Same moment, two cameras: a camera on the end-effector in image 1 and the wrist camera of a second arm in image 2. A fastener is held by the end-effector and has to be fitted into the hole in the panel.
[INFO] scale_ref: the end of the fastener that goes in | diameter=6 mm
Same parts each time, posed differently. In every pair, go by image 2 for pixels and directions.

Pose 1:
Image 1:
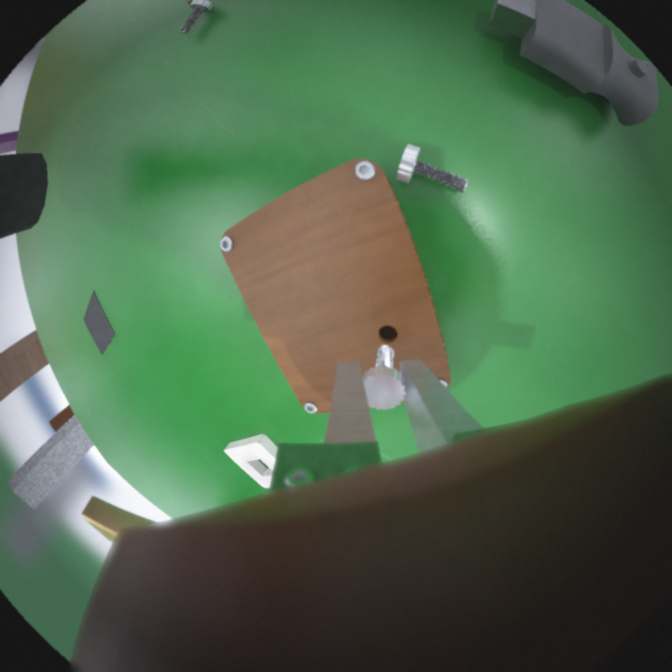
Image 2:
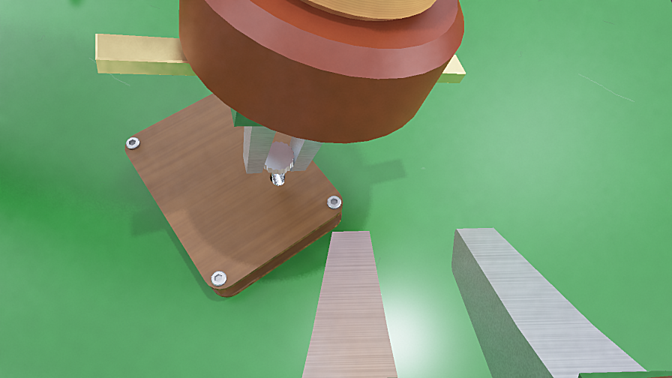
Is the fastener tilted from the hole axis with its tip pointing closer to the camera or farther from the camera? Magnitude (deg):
farther, 2°
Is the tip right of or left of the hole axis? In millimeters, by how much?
0 mm
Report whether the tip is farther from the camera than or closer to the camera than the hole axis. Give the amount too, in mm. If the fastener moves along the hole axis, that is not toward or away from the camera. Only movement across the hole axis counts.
closer, 5 mm
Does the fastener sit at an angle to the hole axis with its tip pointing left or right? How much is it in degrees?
left, 4°

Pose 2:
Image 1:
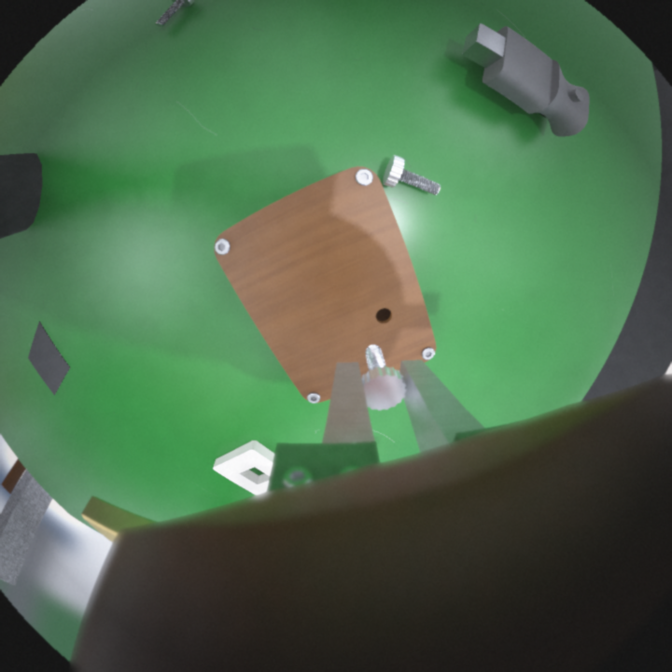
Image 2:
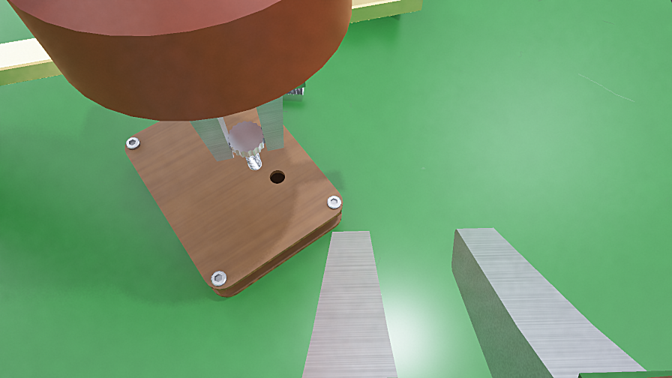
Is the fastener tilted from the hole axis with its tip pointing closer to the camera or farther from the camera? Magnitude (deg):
farther, 2°
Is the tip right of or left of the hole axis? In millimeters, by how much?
left, 9 mm
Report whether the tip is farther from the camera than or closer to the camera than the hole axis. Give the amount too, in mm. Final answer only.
closer, 4 mm
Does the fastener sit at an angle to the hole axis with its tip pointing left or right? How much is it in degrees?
right, 1°

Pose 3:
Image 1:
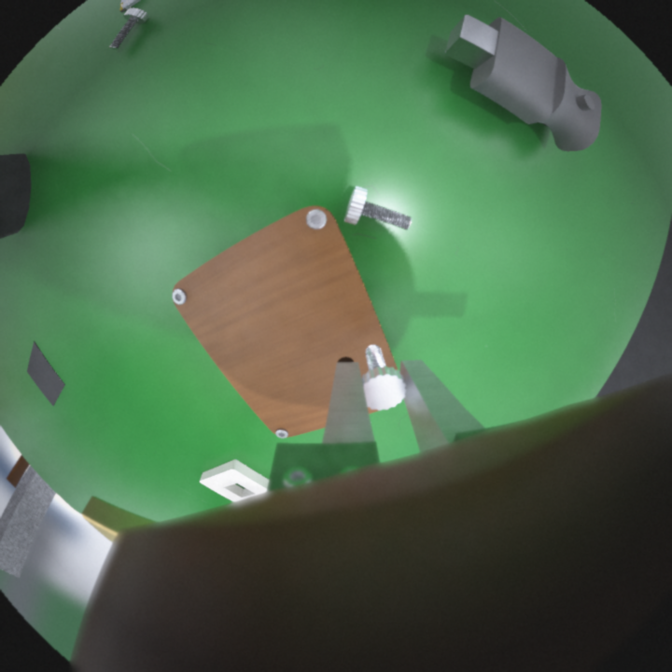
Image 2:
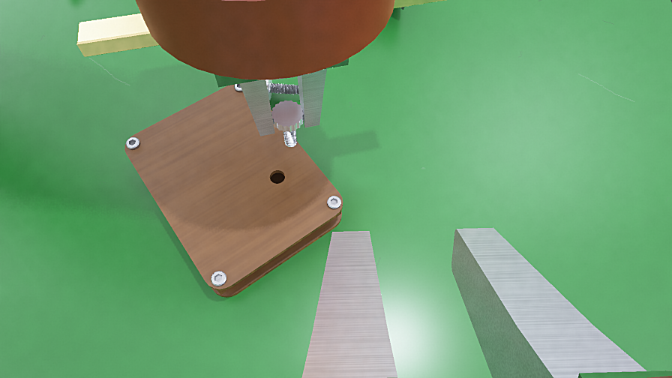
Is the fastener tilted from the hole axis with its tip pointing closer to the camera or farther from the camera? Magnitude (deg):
0°
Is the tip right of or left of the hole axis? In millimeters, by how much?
right, 9 mm
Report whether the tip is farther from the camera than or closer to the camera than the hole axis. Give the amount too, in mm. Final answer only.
farther, 13 mm
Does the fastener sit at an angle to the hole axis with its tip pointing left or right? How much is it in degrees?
0°

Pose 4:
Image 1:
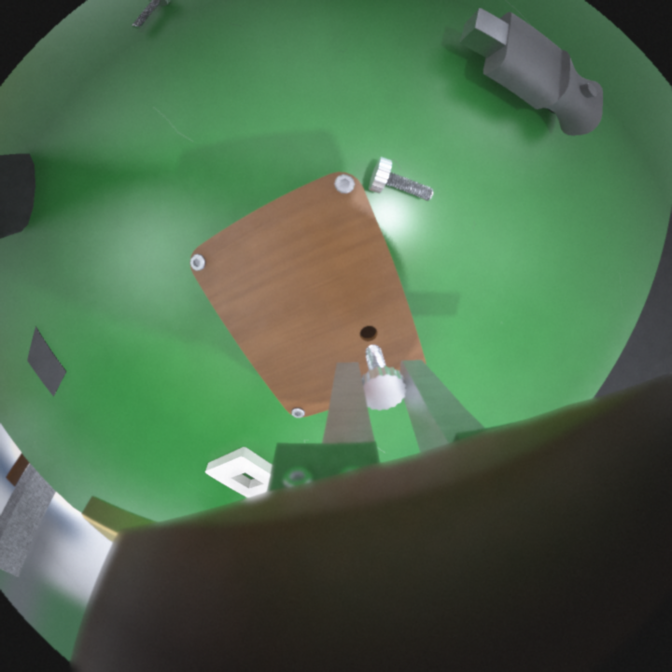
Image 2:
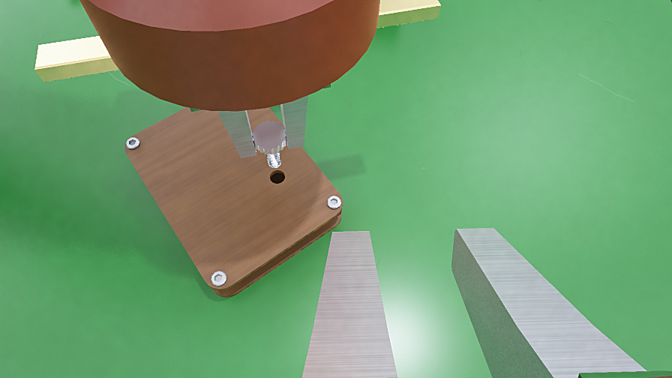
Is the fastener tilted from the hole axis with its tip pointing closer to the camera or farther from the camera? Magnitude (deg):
0°
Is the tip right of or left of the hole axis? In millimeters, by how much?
0 mm
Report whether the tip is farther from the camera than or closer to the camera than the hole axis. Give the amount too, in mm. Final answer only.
0 mm
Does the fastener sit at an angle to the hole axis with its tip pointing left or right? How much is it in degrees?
0°

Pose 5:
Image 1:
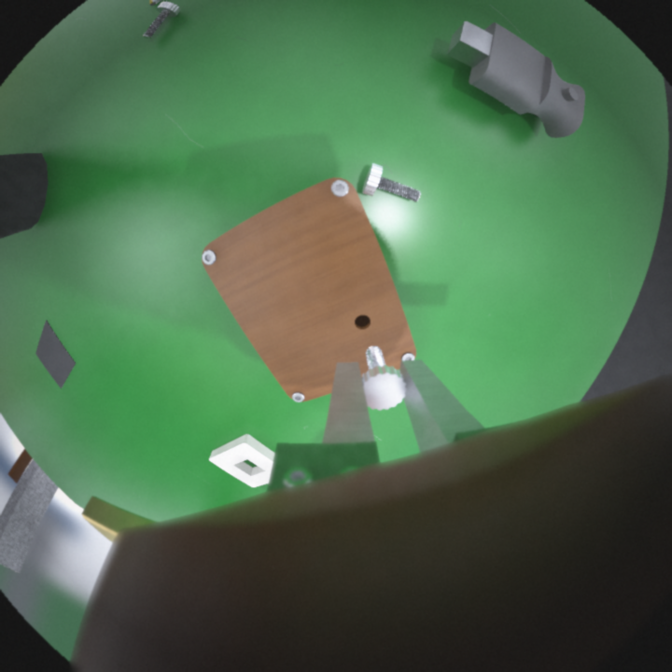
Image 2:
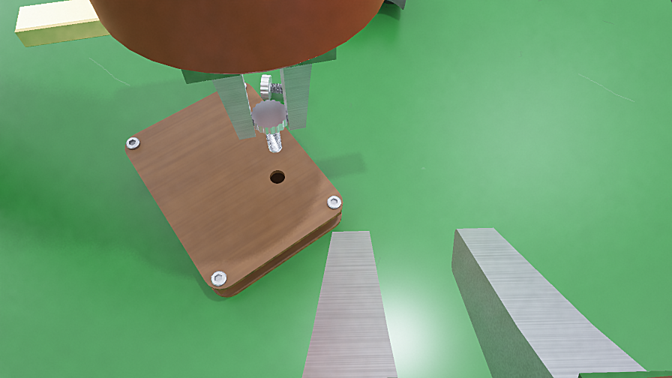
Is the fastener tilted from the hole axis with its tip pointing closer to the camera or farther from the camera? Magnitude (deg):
closer, 2°
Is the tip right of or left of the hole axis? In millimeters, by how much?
right, 2 mm
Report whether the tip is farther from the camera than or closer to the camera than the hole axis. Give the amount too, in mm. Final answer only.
0 mm
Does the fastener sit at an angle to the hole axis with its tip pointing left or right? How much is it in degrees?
0°
